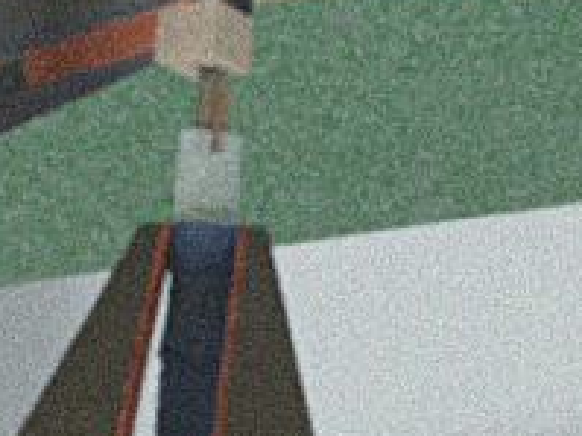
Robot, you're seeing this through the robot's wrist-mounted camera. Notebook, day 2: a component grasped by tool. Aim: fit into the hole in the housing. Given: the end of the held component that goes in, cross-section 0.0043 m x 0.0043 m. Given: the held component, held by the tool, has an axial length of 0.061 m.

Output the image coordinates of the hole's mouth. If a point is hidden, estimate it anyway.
(202, 68)
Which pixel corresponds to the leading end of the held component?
(215, 81)
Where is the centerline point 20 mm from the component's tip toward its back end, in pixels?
(205, 225)
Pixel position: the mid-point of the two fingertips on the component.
(205, 240)
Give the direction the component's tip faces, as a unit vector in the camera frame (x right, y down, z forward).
[0.02, -0.94, 0.33]
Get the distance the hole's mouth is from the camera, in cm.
15.9 cm
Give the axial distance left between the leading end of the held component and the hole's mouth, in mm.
2.6
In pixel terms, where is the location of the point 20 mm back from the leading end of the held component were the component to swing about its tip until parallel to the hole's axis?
(205, 225)
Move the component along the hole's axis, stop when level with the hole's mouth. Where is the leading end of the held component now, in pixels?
(216, 63)
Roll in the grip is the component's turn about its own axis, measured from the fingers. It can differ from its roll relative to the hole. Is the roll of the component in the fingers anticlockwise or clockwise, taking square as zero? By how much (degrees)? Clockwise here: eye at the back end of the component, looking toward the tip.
Can't tell exactly from this view: somewhere between 63.0° clockwise and 19.0° clockwise. I'd look again from closer, or from another side.
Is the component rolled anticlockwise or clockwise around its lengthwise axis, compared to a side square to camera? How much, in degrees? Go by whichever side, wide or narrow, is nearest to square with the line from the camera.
Can't tell exactly from this view: somewhere between 58.0° clockwise and 14.0° clockwise. A closer look or another angle would help.
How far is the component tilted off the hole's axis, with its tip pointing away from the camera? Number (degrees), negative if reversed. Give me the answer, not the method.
0.0
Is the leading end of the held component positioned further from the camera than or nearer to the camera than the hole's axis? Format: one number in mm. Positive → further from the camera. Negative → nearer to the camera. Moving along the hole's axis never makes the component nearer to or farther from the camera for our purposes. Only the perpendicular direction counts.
-2.8
